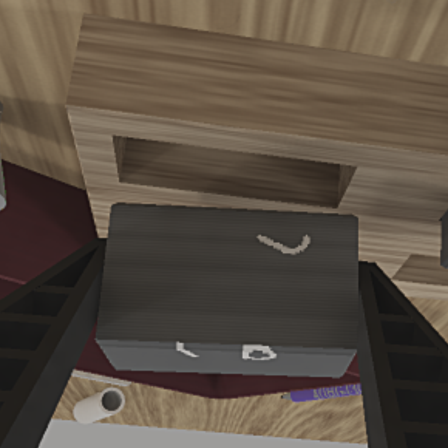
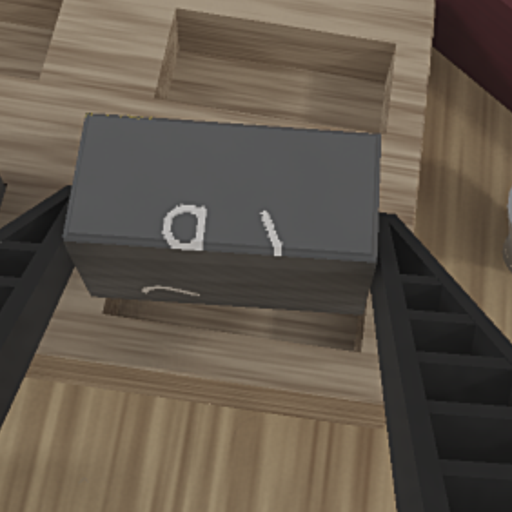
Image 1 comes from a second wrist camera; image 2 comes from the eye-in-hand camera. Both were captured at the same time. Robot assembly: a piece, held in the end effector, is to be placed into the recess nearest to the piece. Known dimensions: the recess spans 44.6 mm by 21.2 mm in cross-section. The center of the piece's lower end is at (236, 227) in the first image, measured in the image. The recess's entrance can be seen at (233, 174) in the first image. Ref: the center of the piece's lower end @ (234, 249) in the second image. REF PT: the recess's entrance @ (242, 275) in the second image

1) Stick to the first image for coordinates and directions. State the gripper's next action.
Swing the piece's tail end 3° left, pivoting on its leading end. Roll it 4° clockwise, as seen from its tail end. Move the piece 0.16 cm left and 0.06 cm towards the camera. Then slide it straight in.
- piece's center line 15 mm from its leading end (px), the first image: (232, 303)
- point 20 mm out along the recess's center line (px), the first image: (222, 273)
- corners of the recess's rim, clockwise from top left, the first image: (111, 135), (357, 166), (337, 208), (119, 182)
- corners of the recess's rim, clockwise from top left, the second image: (128, 201), (374, 239), (361, 352), (102, 314)
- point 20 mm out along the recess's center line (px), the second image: (244, 231)
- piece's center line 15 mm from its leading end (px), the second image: (230, 213)
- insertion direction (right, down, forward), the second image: [-0.10, 0.44, 0.89]
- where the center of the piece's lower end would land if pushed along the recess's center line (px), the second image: (233, 271)
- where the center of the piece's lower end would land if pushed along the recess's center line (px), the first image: (241, 176)
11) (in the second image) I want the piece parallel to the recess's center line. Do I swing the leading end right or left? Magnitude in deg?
3° left
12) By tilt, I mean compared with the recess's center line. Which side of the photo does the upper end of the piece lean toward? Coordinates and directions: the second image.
The left.
